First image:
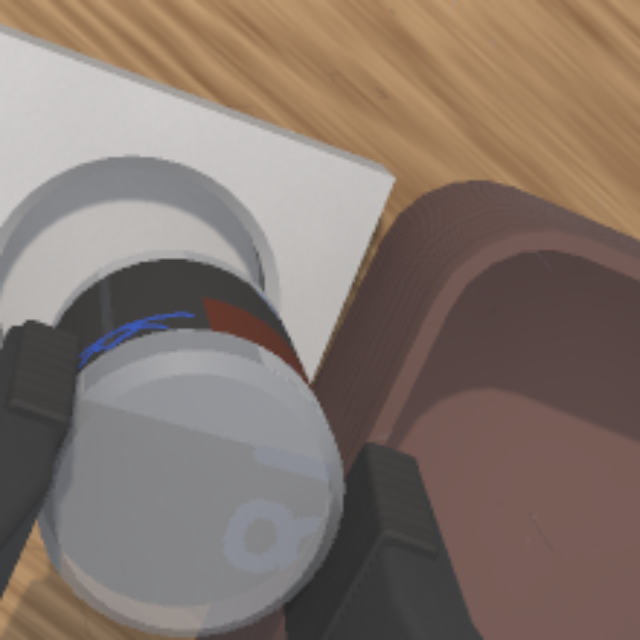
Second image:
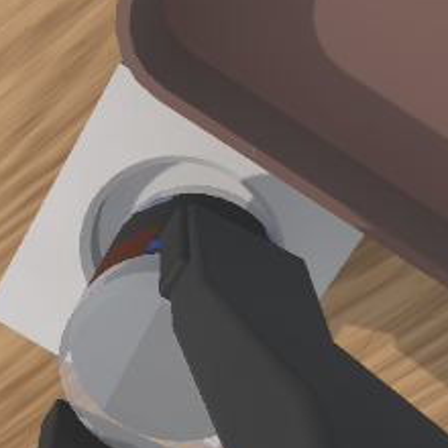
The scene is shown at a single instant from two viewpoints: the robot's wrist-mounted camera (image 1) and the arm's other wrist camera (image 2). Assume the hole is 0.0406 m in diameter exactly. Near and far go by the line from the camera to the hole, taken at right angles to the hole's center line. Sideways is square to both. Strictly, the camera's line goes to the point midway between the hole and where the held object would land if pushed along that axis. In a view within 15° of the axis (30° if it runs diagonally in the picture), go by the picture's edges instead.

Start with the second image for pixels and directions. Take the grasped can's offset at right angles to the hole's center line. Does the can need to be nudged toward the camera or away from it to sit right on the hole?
Away from it

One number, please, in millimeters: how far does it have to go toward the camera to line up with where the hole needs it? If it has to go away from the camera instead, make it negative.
-5.5 mm

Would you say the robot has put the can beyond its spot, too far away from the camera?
No

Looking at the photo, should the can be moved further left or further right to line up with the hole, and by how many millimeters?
Further left, 4.3 mm

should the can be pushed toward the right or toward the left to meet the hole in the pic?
toward the left
